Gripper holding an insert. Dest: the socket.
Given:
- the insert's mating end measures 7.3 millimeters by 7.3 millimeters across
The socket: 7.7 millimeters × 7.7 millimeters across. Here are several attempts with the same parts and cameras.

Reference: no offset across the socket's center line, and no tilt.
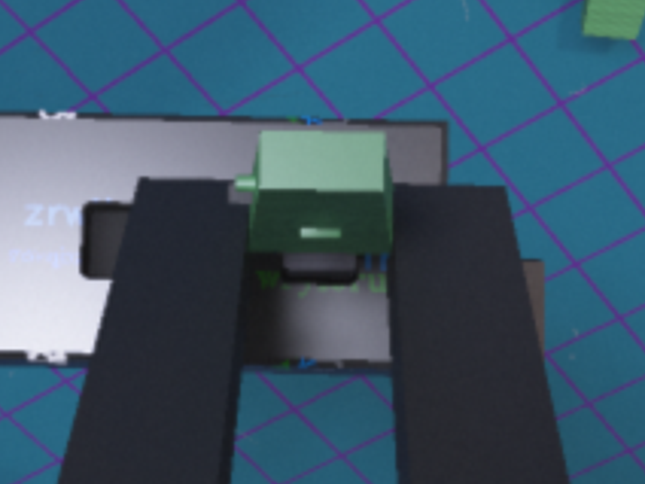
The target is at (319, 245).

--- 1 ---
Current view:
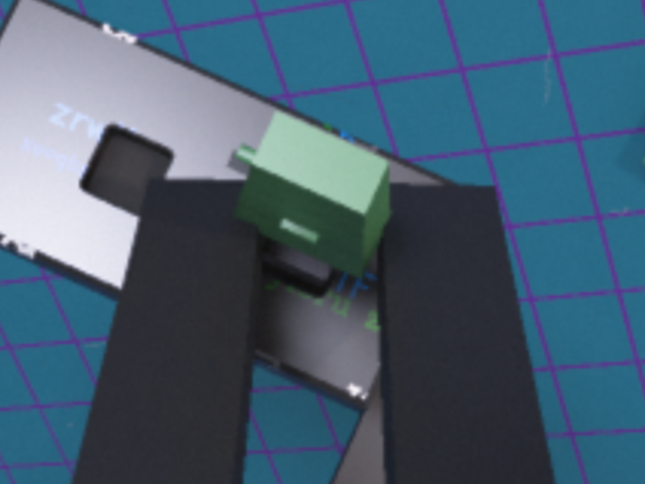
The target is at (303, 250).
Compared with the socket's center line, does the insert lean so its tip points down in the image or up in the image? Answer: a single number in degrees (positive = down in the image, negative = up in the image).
0

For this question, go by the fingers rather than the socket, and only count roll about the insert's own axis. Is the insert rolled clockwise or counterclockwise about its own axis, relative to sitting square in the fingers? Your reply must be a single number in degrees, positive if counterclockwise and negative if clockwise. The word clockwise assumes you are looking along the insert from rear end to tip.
-23

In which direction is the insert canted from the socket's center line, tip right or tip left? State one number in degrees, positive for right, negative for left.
0
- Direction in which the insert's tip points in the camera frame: [0.00, 0.11, 0.99]

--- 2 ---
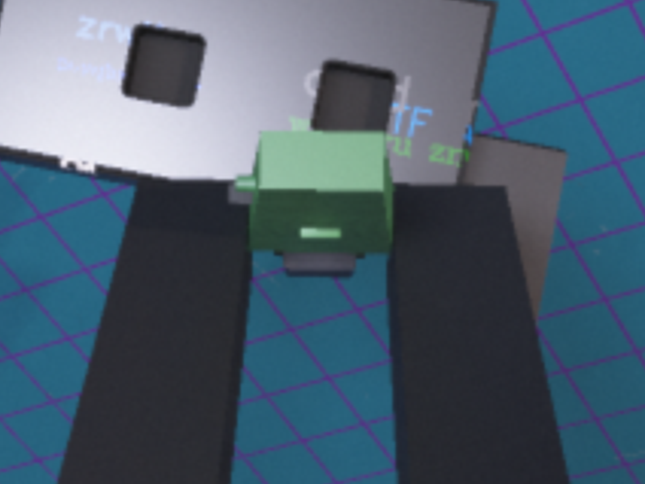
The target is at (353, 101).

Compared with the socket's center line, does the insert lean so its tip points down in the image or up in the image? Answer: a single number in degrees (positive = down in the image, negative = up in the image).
5

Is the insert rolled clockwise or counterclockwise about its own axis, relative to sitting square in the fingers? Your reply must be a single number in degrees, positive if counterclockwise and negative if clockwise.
0

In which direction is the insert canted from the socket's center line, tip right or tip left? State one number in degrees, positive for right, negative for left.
-1
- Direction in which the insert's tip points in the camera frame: [0.03, 0.11, 0.99]

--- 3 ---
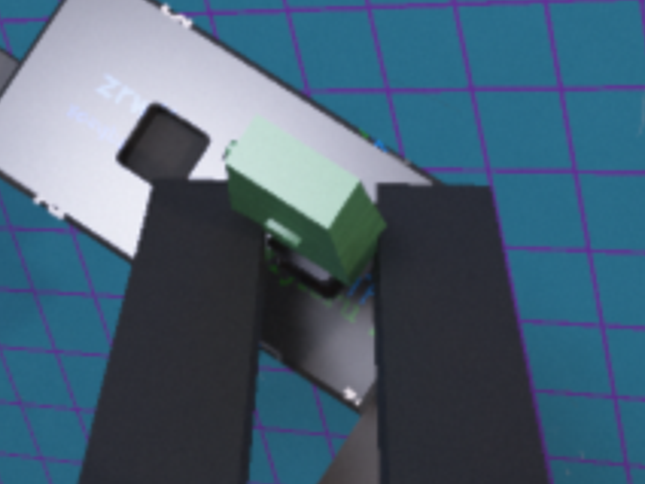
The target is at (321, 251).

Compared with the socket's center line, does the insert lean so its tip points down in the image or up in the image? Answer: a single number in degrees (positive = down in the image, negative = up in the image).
0

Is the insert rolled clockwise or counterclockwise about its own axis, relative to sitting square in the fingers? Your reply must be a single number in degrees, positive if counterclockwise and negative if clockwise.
-32

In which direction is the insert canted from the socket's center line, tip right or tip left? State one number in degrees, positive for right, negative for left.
0
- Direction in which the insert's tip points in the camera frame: [0.07, 0.09, 0.99]
